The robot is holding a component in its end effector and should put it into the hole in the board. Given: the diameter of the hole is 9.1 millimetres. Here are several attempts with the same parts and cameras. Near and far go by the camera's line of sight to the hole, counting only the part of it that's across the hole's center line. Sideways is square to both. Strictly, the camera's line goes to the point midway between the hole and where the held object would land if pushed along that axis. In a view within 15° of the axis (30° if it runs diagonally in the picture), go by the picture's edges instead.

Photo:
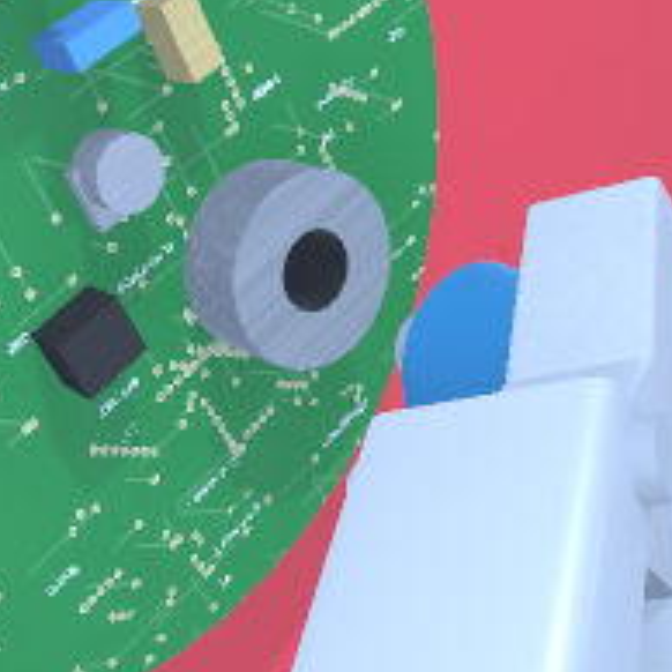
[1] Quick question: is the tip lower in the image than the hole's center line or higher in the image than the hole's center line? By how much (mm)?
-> lower, 4.2 mm

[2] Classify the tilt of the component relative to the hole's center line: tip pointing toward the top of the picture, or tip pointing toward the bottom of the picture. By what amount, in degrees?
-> down, 3°

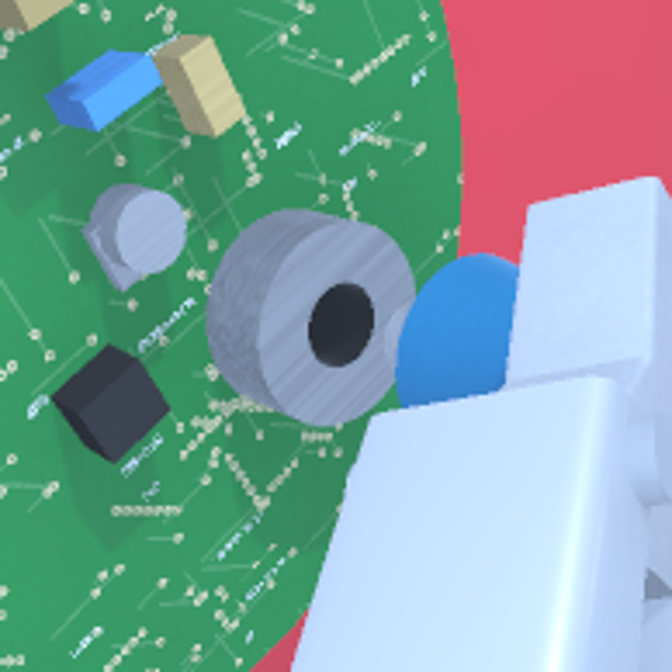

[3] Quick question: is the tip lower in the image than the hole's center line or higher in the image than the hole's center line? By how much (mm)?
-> higher, 1.0 mm

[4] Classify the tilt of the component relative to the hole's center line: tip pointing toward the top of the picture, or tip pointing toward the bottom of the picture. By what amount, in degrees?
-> down, 1°

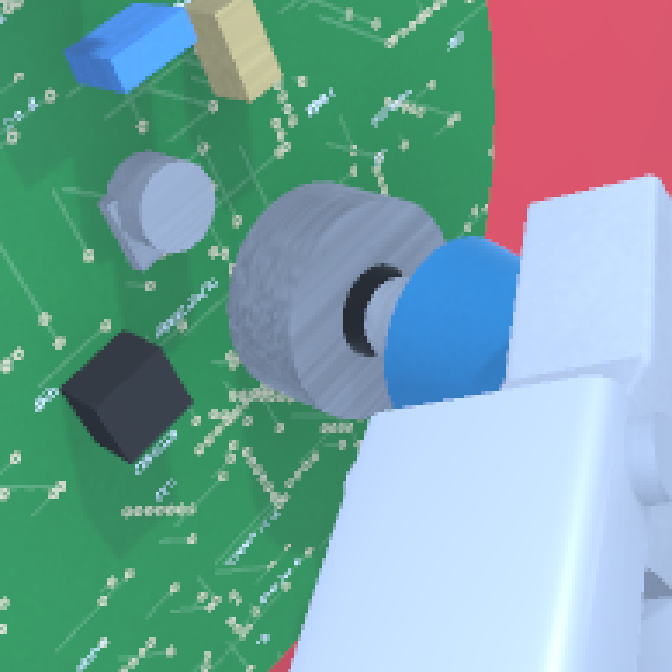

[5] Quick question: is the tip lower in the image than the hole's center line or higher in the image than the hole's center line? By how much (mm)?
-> 0.0 mm

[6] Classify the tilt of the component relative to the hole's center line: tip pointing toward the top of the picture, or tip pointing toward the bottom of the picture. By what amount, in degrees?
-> 0°

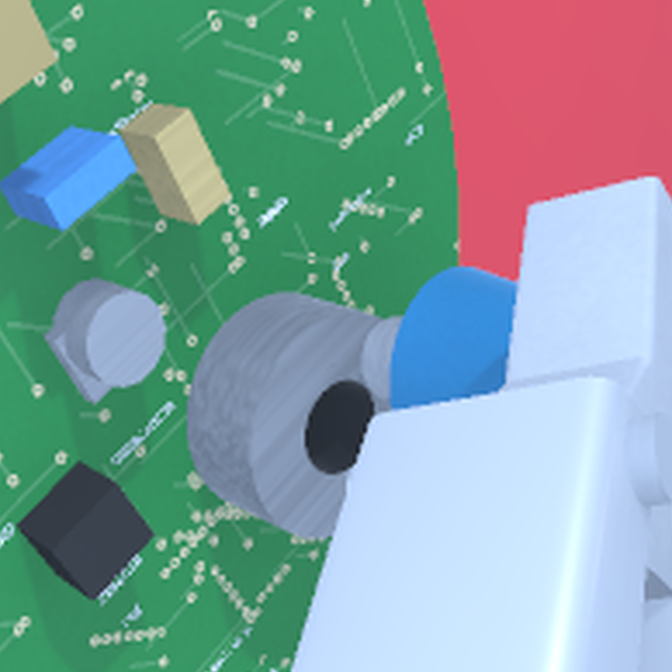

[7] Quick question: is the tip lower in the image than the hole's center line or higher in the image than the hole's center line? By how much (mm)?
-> higher, 7.6 mm

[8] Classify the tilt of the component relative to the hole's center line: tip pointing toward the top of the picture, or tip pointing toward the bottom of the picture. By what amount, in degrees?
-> down, 6°

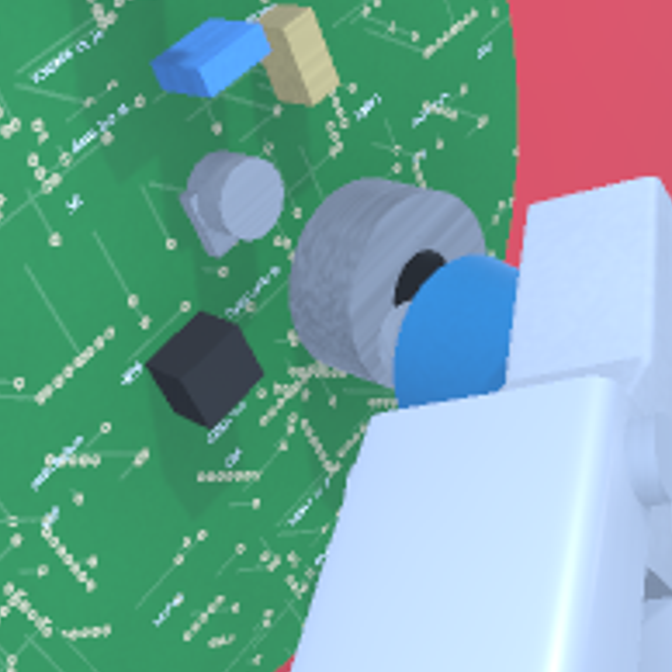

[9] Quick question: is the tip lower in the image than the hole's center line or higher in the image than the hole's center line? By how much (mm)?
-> lower, 5.1 mm

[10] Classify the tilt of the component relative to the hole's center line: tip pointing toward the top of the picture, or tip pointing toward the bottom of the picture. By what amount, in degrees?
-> down, 2°

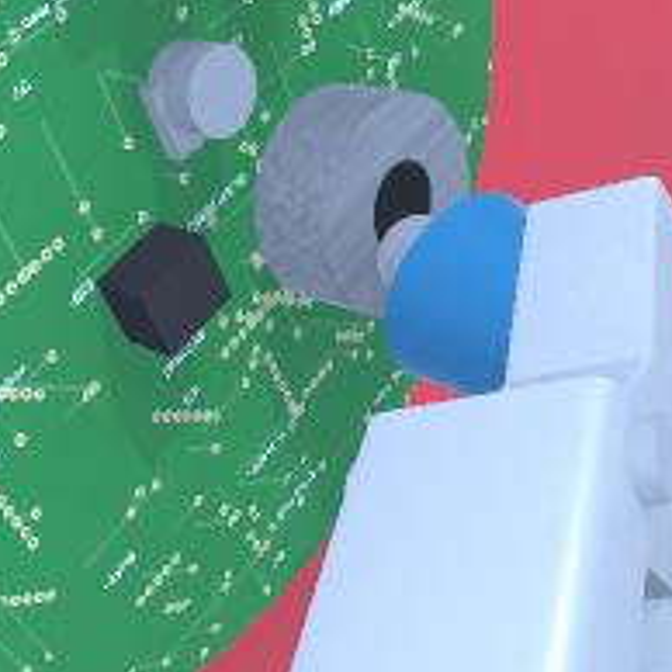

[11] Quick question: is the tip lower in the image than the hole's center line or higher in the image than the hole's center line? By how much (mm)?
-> lower, 4.0 mm

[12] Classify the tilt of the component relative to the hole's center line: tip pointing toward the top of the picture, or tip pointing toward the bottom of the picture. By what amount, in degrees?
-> up, 14°

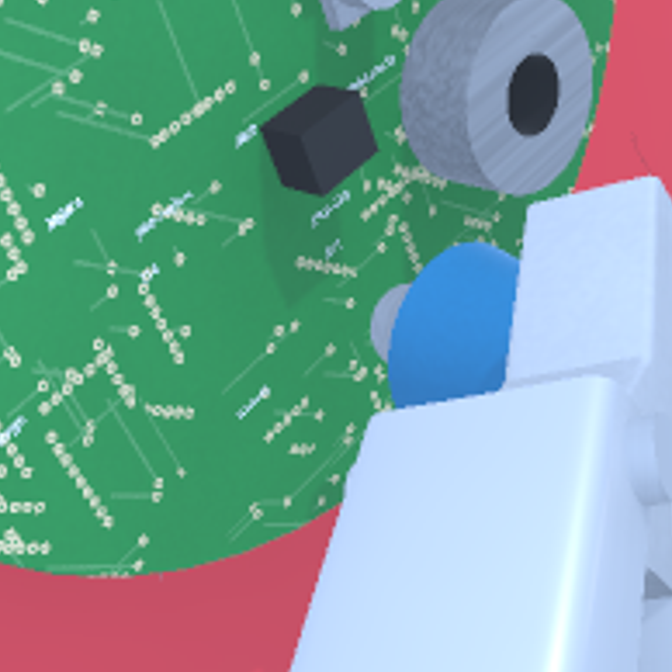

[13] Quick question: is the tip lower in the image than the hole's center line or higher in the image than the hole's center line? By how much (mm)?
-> lower, 25.5 mm

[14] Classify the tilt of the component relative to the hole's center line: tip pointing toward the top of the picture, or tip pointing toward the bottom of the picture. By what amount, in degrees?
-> down, 1°

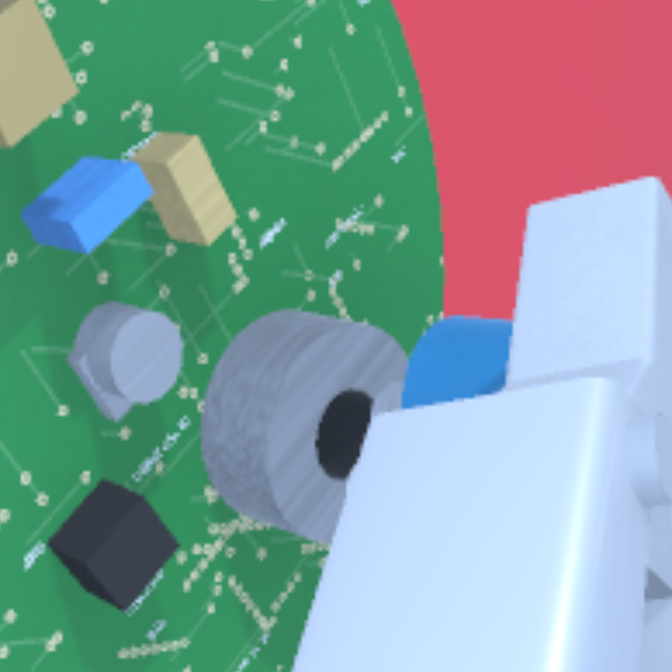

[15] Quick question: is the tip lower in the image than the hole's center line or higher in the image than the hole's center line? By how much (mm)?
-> higher, 2.1 mm

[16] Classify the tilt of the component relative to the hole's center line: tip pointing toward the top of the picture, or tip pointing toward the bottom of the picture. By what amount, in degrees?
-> down, 14°
